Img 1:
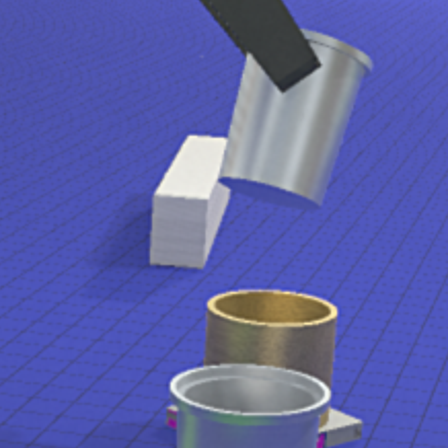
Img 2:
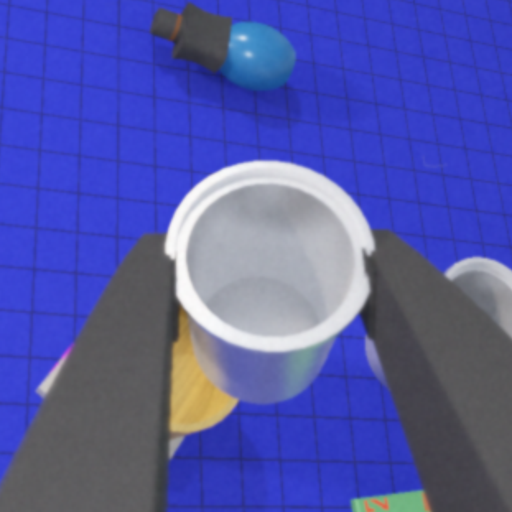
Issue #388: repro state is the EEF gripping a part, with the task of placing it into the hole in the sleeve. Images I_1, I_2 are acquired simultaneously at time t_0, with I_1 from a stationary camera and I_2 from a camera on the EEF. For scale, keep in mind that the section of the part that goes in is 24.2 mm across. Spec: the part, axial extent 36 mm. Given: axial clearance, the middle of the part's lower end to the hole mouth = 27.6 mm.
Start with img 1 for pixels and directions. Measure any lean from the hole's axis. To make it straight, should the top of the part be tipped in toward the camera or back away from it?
It should be tipped 22 degrees in toward the camera.
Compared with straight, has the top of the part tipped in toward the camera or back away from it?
It has tipped 22 degrees back away from the camera.
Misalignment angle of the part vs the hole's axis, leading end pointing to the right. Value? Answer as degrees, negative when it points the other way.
-11
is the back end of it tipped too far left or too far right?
right
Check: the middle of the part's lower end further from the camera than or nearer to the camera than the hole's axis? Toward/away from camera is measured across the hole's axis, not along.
Nearer
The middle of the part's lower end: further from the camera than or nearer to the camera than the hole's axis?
Nearer
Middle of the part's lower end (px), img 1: [269, 194]
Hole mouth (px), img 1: [272, 307]
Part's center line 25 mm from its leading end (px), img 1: [298, 90]
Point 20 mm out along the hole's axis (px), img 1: [278, 223]
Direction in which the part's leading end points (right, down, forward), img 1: [-0.25, 0.95, -0.21]
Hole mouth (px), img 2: [180, 355]
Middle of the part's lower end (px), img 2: [259, 336]
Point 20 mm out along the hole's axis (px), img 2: [221, 333]
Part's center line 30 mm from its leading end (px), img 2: [268, 266]
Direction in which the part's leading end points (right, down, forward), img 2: [0.05, 0.55, 0.84]
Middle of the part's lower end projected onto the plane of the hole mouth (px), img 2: [199, 366]
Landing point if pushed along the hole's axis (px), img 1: [260, 310]
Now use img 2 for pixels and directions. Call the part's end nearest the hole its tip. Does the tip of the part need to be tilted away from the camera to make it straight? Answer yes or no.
no
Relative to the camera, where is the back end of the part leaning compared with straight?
Toward the camera
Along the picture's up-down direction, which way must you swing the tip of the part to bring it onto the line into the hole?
Upward
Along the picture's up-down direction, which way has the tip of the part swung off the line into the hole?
Downward
